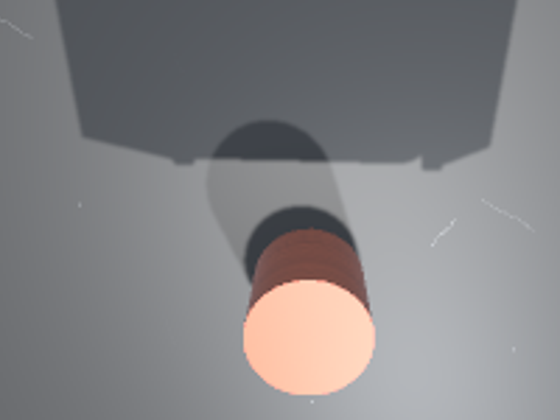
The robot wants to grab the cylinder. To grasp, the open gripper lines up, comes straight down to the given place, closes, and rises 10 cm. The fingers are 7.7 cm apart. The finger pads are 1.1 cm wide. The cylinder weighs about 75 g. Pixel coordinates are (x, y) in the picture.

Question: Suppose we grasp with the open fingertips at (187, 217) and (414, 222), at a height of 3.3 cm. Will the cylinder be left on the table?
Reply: Yes
